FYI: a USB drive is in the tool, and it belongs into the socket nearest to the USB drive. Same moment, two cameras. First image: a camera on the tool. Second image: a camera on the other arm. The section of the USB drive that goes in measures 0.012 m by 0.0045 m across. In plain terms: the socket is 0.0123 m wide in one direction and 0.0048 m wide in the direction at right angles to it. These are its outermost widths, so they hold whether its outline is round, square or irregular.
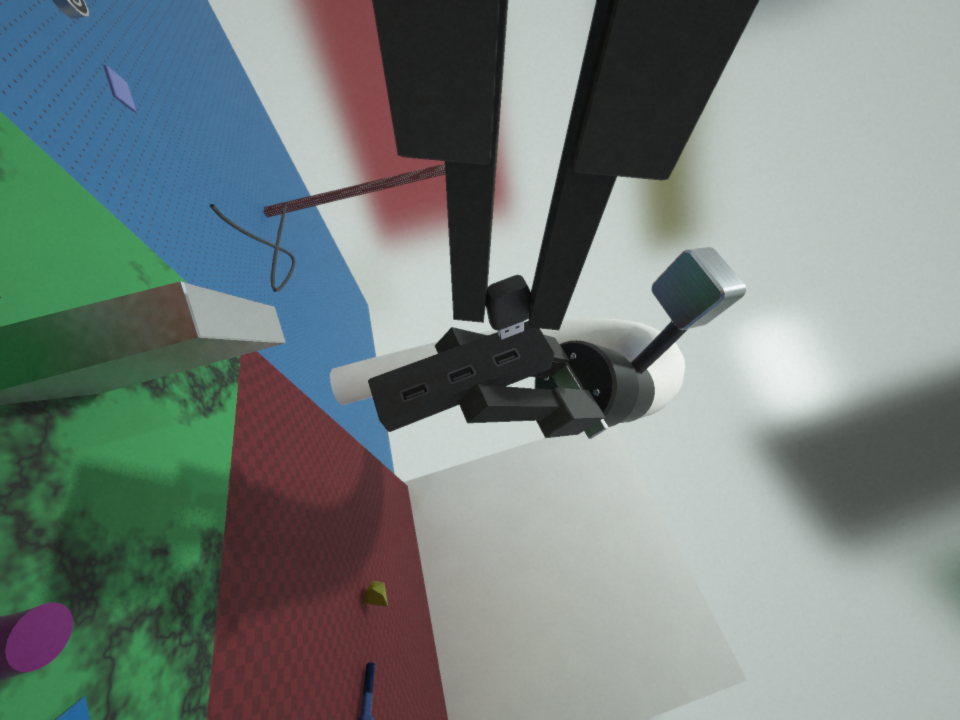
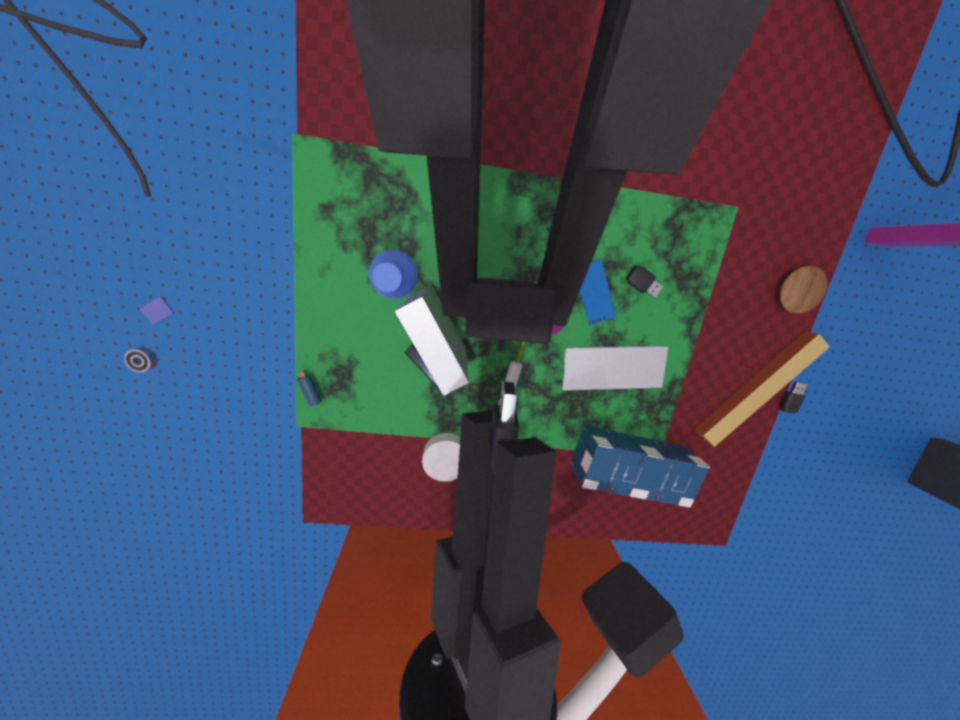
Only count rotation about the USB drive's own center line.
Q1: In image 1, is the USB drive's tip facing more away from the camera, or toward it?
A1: Away
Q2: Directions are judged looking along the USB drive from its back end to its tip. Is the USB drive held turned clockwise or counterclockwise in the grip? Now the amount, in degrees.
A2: 26° counterclockwise
